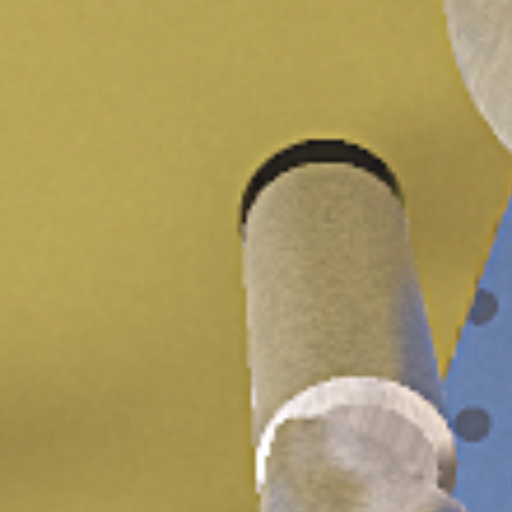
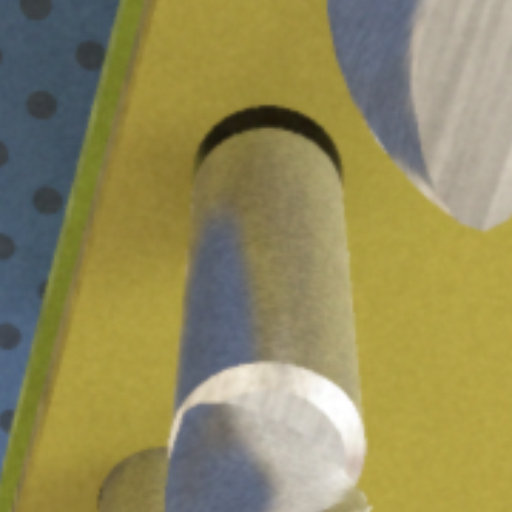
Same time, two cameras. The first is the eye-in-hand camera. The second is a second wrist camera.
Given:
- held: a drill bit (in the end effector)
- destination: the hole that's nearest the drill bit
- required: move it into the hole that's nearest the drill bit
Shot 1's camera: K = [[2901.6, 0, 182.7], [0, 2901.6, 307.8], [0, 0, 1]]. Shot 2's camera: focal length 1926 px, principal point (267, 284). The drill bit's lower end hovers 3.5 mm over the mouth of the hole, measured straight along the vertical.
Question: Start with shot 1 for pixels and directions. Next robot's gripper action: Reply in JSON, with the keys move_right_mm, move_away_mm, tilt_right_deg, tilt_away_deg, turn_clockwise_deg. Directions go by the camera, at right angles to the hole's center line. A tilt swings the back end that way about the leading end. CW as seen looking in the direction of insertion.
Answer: {"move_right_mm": 0.0, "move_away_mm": 0.0, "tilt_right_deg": 0, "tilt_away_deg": 0, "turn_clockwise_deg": 0}
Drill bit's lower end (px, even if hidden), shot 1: (325, 234)
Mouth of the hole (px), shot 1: (322, 218)
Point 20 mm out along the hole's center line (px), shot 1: (336, 318)
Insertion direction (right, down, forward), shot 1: [0.00, -0.37, 0.93]
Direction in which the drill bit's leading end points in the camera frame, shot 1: [0.00, -0.37, 0.93]
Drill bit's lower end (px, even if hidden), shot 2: (267, 193)
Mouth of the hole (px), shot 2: (267, 176)
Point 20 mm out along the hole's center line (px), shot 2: (267, 279)
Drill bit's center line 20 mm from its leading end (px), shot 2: (267, 301)
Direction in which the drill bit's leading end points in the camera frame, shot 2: [0.00, -0.43, 0.90]
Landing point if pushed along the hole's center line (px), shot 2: (267, 176)
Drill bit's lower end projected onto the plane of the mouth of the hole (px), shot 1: (322, 218)
